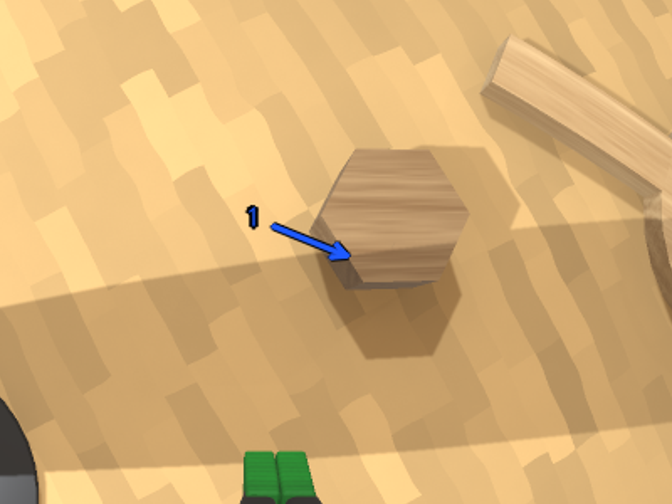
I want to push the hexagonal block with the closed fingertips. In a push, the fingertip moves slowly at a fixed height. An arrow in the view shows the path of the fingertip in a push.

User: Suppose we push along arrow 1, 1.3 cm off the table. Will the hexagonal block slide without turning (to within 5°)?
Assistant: No
